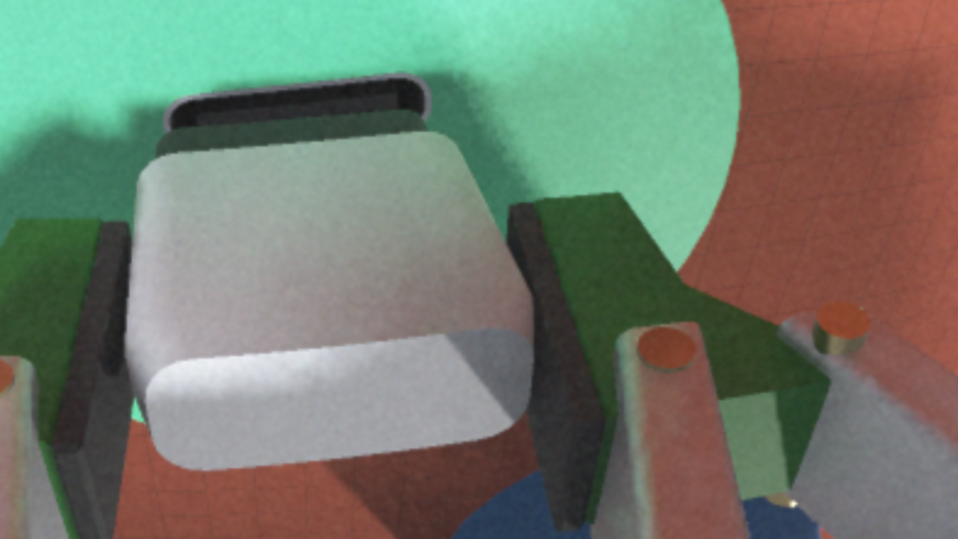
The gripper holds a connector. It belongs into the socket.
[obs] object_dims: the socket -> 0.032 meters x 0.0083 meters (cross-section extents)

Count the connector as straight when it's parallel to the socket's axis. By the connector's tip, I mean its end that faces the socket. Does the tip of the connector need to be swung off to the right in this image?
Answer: Yes.

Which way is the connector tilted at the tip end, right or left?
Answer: Left

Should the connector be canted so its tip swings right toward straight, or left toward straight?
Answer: Right

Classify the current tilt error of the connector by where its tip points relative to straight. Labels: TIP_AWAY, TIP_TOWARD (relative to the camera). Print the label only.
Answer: TIP_AWAY

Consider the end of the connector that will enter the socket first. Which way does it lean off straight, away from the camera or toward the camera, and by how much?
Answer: Away from the camera, 10°

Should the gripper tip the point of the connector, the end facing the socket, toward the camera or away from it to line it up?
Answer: Toward the camera

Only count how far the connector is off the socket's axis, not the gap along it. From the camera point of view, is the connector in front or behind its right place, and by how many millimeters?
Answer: In front, 2.8 mm

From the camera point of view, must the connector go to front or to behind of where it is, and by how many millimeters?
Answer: To behind, 2.8 mm

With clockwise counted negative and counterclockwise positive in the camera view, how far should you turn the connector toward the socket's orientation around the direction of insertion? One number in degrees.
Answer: +3°

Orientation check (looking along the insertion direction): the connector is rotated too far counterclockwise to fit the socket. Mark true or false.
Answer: False

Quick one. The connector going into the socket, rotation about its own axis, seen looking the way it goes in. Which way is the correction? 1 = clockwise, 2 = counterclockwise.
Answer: 2

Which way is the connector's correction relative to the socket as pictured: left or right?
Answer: Right

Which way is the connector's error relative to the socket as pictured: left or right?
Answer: Left
